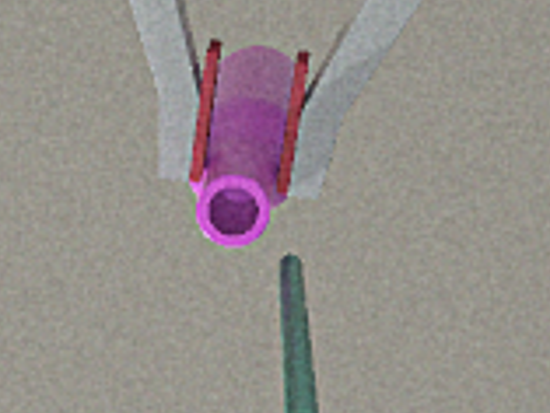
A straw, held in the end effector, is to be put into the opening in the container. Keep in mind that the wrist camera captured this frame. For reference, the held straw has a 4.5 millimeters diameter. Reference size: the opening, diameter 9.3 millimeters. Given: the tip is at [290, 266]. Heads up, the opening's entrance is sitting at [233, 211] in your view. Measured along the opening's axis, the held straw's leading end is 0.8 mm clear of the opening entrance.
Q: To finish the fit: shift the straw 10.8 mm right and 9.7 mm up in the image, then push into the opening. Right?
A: No. That move goes the wrong way. Move the straw 10.8 mm left and 9.7 mm up in the image. Then slide it straight in.
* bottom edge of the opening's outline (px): [232, 236]
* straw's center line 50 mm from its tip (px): [296, 341]
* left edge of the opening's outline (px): [207, 210]
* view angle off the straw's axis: 13 degrees
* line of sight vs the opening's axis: 13 degrees
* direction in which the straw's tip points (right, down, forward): [0.12, -0.31, 0.94]
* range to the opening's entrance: 28.8 cm
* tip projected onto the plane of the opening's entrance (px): [290, 265]
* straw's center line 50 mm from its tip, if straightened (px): [286, 348]
